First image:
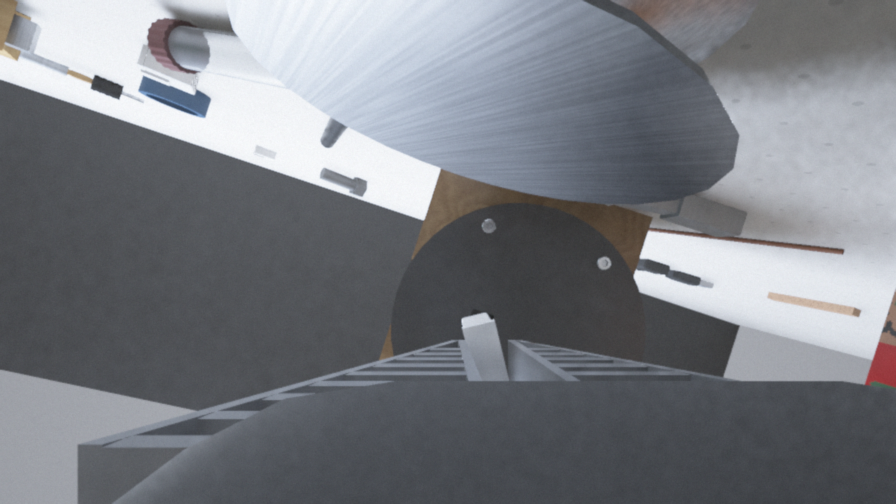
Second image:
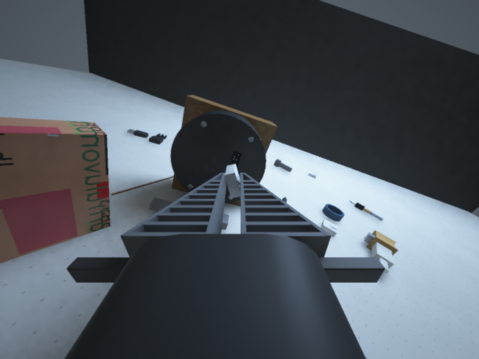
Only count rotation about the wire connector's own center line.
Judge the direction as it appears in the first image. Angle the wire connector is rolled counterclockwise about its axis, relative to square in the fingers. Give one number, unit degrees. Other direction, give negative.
+14

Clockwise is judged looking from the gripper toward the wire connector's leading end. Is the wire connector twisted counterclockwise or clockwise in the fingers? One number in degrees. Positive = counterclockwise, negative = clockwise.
+14
